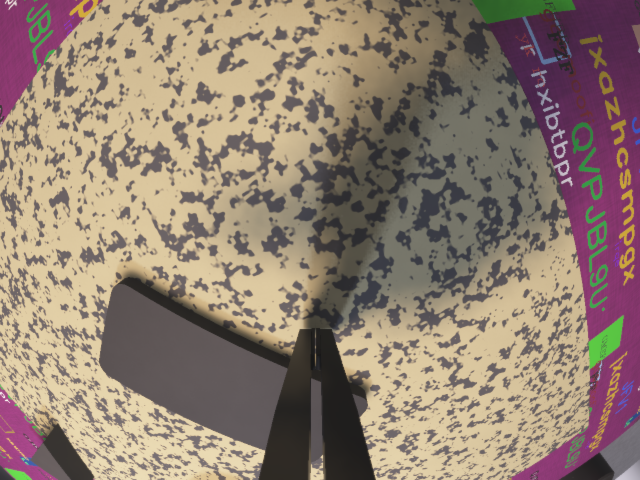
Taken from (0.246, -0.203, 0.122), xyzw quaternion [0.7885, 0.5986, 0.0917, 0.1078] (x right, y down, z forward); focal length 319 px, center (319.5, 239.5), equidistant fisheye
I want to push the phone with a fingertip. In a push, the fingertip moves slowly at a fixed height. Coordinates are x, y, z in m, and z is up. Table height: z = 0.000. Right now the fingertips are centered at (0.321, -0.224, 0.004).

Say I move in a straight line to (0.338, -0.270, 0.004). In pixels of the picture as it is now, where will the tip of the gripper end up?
(235, 380)

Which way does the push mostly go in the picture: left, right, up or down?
left

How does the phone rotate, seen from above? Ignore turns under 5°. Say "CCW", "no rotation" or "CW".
no rotation
